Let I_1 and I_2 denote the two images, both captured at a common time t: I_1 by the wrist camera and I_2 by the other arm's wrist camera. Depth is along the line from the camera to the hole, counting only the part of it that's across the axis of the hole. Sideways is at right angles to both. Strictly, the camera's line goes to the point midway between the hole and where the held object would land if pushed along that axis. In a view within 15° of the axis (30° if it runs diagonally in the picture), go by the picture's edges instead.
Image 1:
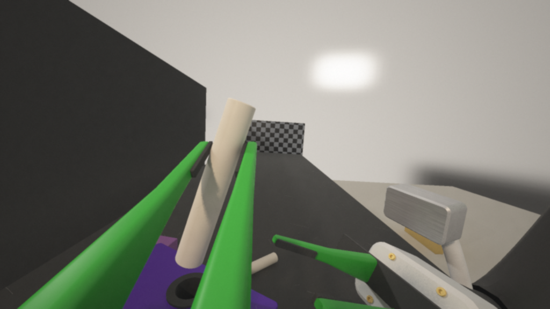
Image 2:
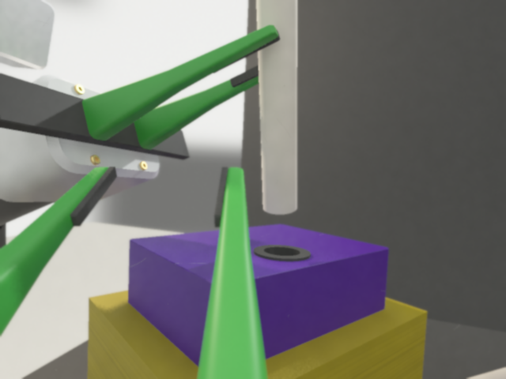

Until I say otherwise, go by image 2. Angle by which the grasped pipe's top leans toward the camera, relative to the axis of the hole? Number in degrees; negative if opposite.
16.0

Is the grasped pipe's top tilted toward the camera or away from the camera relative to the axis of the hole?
Toward

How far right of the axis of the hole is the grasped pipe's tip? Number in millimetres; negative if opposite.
-2

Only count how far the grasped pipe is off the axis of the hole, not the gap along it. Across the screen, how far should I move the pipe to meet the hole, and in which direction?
2 mm to the right
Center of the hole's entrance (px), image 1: [190, 287]
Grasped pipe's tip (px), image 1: [189, 258]
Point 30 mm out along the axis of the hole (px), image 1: [191, 243]
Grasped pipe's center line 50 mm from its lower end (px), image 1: [215, 183]
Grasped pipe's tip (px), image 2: [279, 207]
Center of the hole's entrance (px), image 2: [281, 251]
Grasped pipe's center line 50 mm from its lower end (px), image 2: [278, 103]
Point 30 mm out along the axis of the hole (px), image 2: [284, 190]
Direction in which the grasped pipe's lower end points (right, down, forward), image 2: [0.05, 0.94, 0.32]
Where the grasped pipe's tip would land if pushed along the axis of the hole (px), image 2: [277, 250]
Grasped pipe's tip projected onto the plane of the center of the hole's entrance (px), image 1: [189, 290]

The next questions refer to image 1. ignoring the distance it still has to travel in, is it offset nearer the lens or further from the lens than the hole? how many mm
nearer the lens, 2 mm

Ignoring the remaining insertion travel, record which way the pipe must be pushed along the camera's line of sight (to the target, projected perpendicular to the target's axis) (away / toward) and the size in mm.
Away, 2 mm
